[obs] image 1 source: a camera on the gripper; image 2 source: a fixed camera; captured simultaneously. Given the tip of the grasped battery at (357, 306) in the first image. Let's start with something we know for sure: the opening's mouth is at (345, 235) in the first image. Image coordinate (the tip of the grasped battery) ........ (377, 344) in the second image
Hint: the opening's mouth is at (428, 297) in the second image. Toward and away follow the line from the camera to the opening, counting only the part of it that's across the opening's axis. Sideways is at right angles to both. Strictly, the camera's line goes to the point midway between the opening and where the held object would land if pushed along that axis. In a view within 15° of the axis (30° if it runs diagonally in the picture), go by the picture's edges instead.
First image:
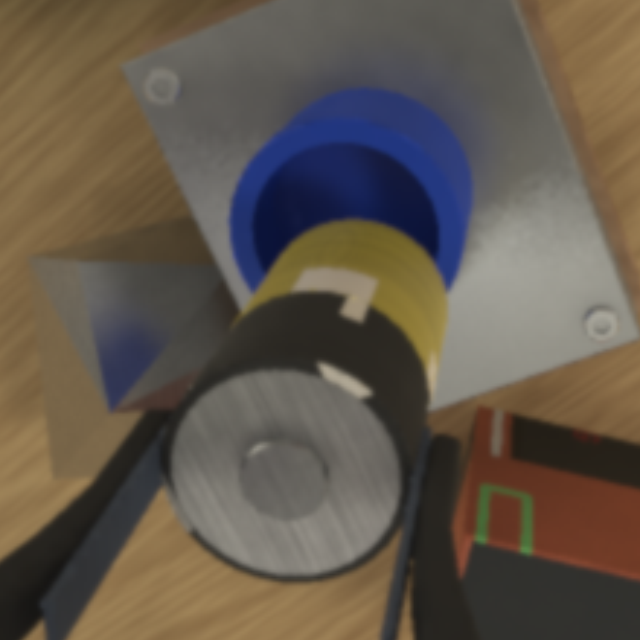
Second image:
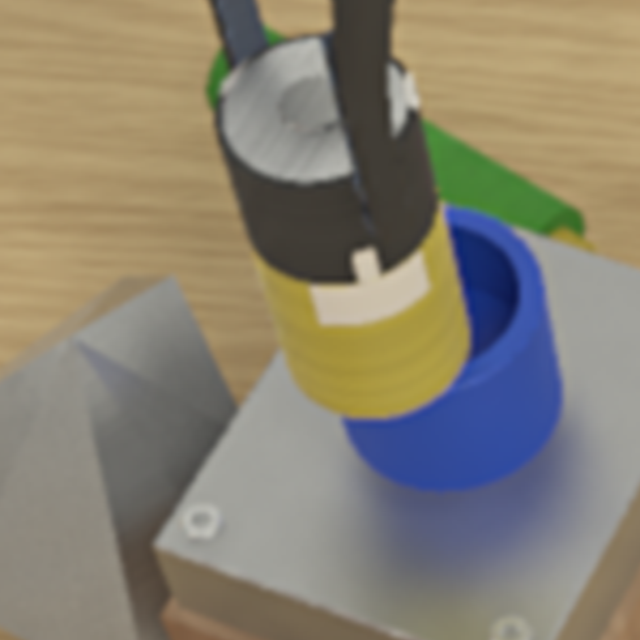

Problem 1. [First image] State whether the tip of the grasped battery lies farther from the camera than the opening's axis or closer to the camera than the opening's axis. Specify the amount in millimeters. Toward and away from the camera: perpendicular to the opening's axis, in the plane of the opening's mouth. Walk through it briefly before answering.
The first image: tip at (357, 306), opening at (345, 235)
The second image: tip at (377, 344), opening at (428, 297)
Let g be the gap along the axis, d the offset away from the first image's camera, and s the offset to the right in the first image
s ≈ 5.8 mm
In the first image it looks 8.1 mm out along the axis: 0.32 g + 0.94 d - 0.05 s = 8.1
In the second image it looks -5.0 mm out along the axis: 0.62 g - 0.05 d - 0.78 s = -5.0
Solving: g = 0.0 mm, d = 8.9 mm
So: 8.9 mm farther

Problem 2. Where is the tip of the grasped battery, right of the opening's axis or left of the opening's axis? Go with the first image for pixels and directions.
Right

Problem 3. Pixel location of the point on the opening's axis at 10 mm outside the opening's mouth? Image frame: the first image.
(333, 257)

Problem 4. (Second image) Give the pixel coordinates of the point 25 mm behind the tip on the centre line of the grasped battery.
(348, 232)

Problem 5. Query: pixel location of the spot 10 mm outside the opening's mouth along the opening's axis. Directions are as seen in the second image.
(417, 253)

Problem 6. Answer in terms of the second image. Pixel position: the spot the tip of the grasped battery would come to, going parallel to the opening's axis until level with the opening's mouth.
(377, 345)

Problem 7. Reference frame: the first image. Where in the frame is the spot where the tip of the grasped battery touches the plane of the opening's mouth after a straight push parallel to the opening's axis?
(357, 306)

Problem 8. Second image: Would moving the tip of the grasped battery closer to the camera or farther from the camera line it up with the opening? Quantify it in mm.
6.3 mm farther

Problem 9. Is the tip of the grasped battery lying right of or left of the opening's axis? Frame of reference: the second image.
Left

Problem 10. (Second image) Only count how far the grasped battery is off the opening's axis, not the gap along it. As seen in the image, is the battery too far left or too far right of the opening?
Too far left
